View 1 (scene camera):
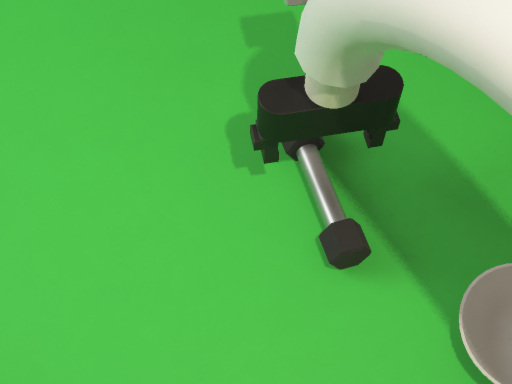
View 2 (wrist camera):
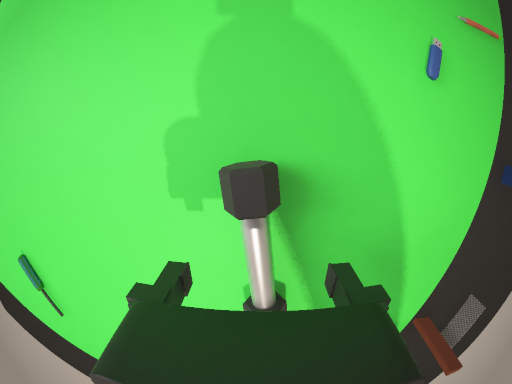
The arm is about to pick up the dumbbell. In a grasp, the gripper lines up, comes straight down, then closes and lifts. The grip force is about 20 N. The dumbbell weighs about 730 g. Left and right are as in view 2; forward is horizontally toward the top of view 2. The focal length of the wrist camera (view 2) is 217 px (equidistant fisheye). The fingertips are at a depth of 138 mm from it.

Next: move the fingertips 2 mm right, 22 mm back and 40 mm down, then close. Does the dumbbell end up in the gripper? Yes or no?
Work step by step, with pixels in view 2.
Open fingertips: [208, 265] and [312, 265]
Their height above the table: 26 mm
Way in: clear.
The fingers overlap it by 6 mm from their tips.
They meet a corner or a slope.
That's too steep for friction to hold.
Answer: No

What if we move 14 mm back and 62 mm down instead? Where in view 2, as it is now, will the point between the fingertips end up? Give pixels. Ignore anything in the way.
[259, 246]

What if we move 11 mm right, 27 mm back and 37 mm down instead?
[271, 273]

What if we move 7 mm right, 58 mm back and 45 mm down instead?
[265, 293]

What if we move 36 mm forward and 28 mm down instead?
[259, 211]

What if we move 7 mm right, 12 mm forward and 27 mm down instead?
[268, 241]

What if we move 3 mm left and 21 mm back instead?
[253, 297]

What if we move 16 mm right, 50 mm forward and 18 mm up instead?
[292, 219]

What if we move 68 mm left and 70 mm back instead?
[181, 330]
